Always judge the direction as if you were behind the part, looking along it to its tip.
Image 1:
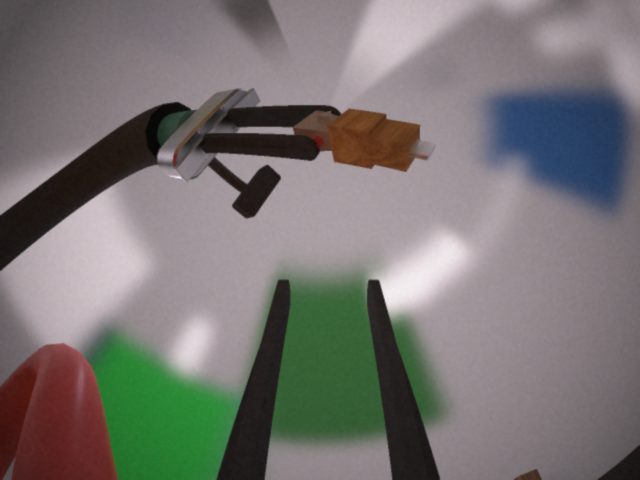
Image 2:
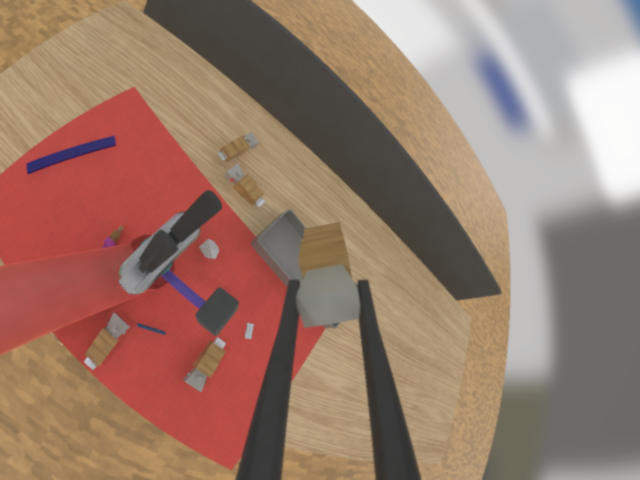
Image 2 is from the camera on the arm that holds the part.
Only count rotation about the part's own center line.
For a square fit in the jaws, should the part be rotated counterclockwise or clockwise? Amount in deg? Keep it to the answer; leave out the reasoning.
11° clockwise
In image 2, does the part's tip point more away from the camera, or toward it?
away
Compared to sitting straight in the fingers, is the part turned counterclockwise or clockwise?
counterclockwise
